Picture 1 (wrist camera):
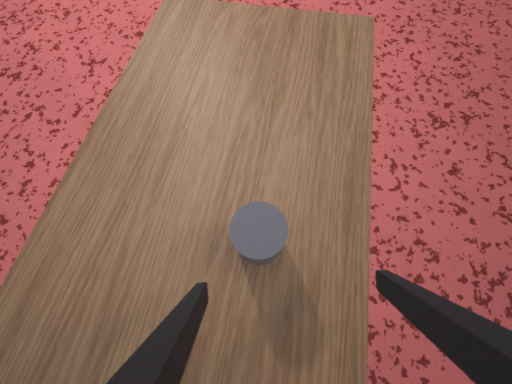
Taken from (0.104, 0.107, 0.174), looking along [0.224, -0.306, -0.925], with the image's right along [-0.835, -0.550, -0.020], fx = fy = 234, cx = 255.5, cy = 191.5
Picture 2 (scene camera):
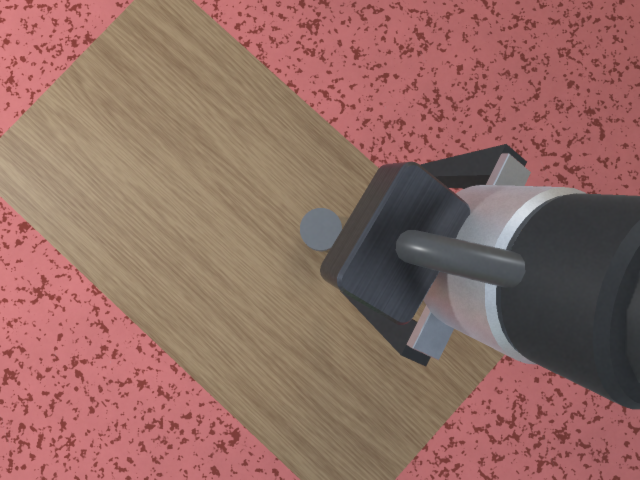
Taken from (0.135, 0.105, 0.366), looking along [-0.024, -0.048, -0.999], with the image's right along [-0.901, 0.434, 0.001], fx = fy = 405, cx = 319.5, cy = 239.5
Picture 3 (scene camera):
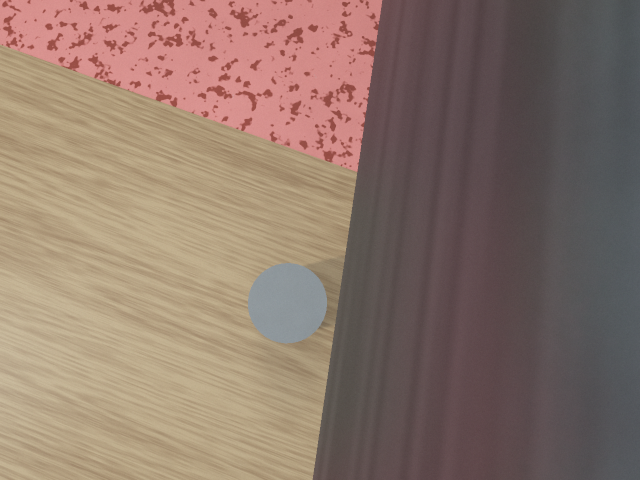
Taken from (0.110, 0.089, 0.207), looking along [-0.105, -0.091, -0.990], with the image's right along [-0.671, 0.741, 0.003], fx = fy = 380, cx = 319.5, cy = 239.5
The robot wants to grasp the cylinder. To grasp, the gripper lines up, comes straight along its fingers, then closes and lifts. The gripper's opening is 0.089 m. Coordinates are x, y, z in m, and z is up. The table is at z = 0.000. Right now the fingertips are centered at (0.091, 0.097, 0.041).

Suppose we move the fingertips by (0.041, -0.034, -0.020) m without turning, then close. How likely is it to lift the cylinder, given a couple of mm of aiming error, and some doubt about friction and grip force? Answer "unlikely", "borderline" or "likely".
borderline
